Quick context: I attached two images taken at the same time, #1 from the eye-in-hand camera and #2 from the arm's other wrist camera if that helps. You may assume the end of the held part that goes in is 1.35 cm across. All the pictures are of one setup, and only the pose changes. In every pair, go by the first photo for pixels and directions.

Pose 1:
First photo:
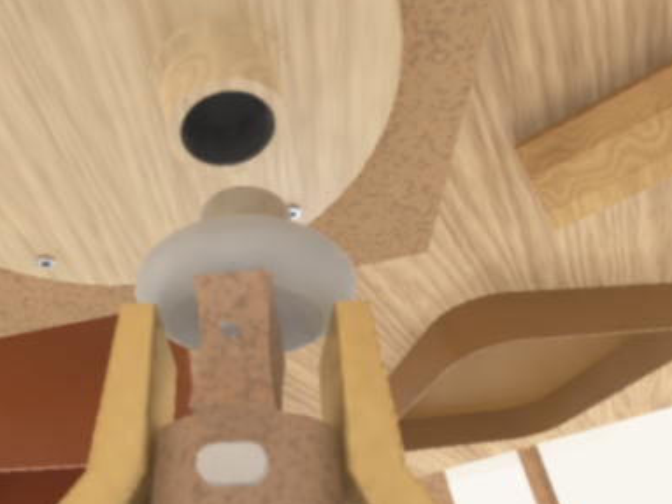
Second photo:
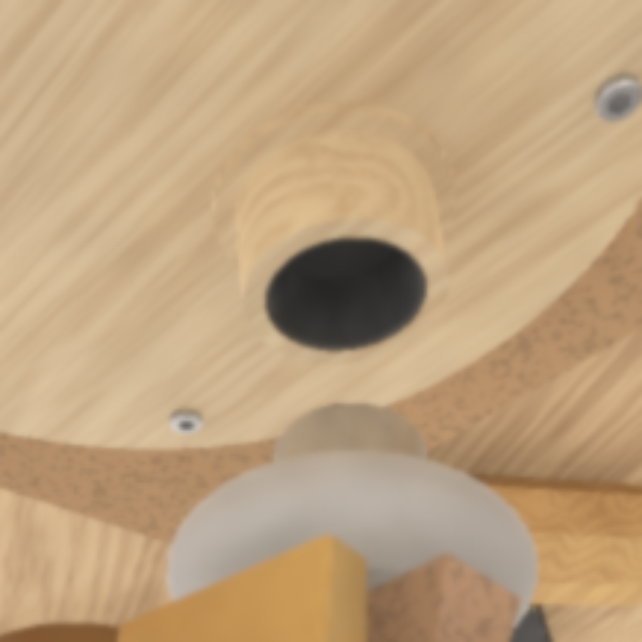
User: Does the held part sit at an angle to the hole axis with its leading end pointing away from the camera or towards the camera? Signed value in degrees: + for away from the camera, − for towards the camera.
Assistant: 0
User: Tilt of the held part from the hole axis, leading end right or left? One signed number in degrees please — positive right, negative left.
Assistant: 8
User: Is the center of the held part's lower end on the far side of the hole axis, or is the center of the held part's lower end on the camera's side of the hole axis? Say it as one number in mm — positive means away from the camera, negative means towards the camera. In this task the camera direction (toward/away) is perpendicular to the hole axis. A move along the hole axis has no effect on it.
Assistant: 1.9
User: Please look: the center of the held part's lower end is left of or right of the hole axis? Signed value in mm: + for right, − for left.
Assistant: 0.2
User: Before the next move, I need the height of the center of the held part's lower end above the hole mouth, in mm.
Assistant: 15.4 mm

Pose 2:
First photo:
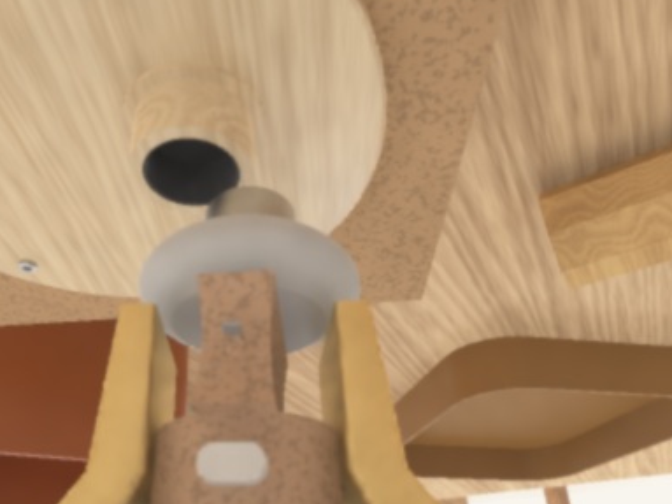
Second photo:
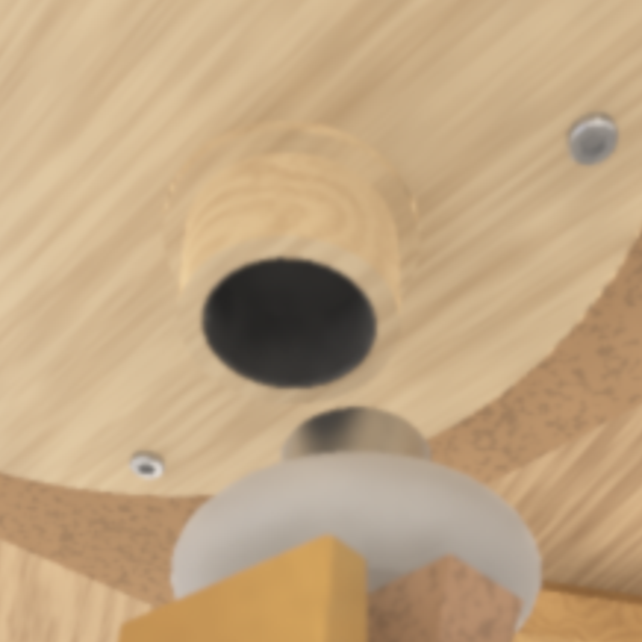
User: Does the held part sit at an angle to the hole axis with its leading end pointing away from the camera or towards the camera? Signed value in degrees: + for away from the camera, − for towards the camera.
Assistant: 0
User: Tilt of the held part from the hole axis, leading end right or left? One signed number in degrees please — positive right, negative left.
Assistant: 1
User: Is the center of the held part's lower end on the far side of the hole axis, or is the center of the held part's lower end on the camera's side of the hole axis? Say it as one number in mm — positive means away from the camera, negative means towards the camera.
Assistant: -0.9
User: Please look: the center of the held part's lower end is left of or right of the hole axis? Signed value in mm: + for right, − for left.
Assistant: 9.0
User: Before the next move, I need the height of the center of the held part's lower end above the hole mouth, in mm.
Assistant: 8.1 mm

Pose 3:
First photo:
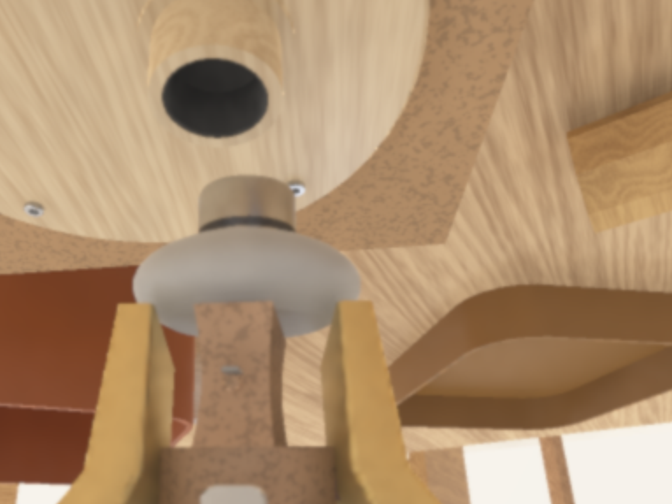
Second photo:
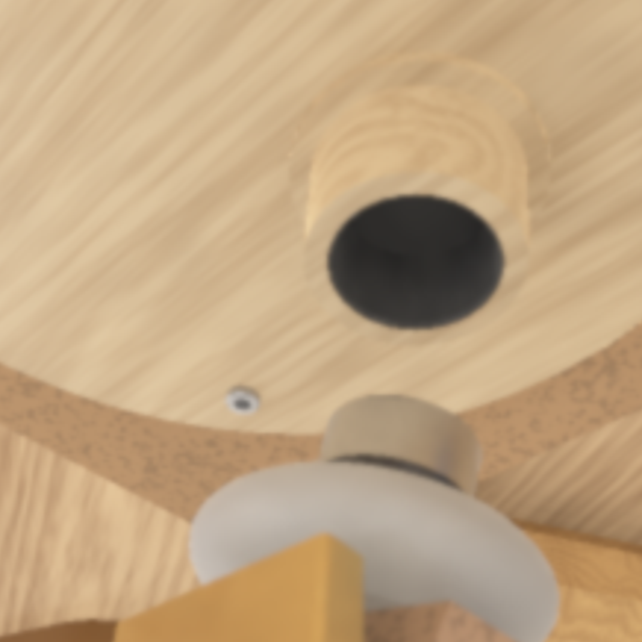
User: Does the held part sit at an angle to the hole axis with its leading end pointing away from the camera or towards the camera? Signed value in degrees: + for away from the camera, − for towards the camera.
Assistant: -12
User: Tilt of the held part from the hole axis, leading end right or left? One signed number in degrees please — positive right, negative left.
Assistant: 0
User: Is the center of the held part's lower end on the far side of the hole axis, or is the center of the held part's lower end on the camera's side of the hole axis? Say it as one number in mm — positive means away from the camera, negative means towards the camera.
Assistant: 3.2
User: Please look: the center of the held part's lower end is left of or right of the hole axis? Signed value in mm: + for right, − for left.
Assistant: 4.5
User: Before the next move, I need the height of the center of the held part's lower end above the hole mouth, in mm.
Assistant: 13.5 mm

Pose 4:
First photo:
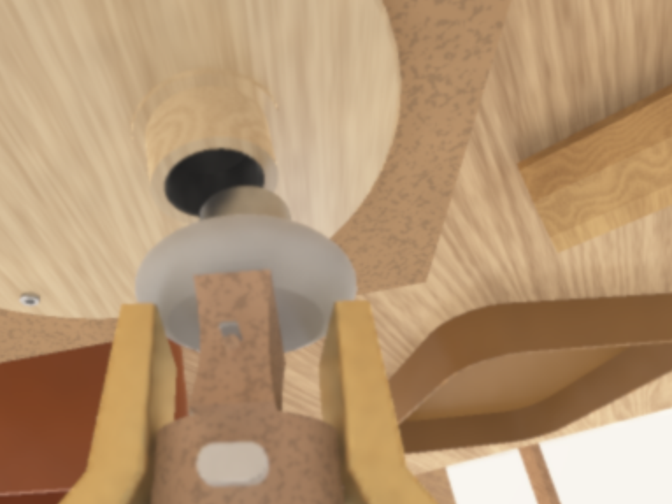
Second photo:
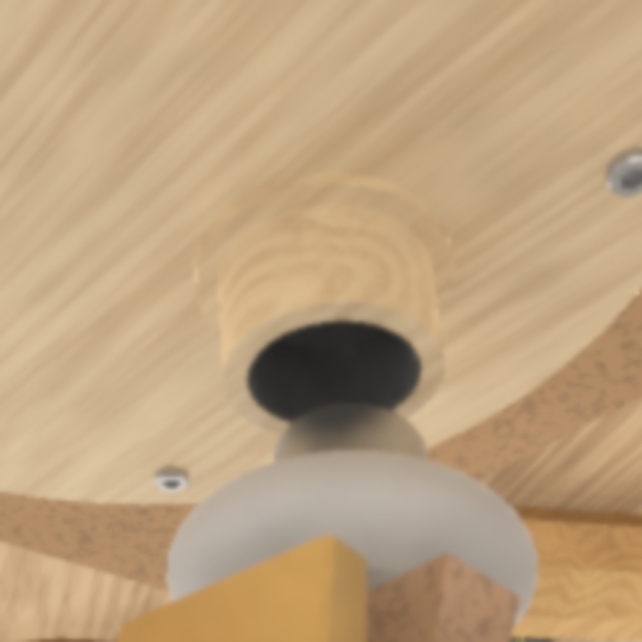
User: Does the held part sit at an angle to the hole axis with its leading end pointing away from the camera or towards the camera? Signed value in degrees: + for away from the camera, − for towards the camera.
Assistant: 1
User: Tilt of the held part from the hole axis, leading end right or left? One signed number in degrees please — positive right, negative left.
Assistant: 8
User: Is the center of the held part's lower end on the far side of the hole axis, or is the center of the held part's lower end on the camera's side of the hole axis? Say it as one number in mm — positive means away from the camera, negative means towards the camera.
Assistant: 1.9
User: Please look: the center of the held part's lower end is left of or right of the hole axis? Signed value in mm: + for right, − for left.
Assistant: 3.7
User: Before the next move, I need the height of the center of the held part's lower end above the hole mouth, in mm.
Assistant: 4.8 mm

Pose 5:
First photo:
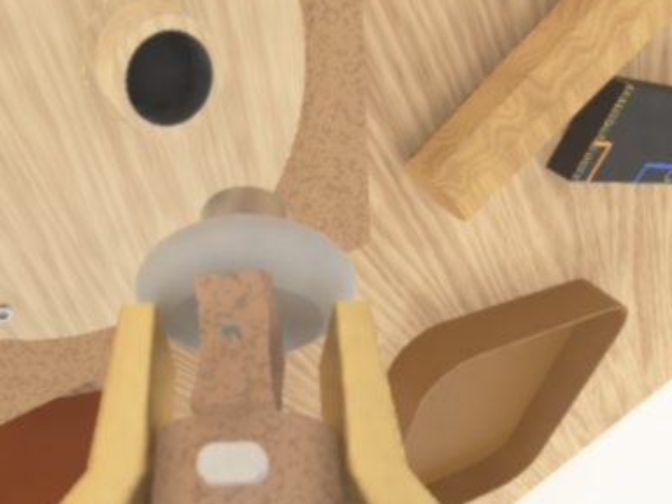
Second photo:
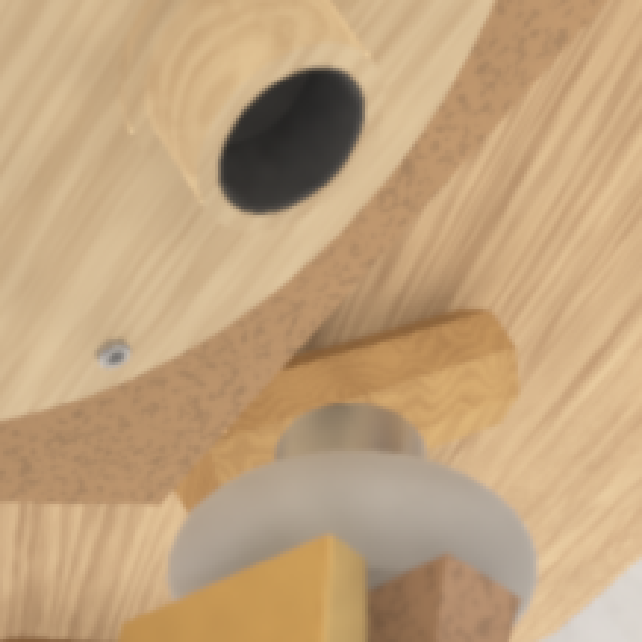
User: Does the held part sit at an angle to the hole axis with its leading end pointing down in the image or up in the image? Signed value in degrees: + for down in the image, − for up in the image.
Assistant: -19
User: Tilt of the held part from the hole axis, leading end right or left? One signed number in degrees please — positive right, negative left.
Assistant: 24
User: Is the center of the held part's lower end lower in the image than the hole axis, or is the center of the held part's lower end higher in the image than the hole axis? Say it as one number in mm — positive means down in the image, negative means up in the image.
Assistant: 10.9
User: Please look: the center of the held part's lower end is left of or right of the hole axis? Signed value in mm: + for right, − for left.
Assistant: 1.0
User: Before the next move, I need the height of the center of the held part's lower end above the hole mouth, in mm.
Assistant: 25.8 mm
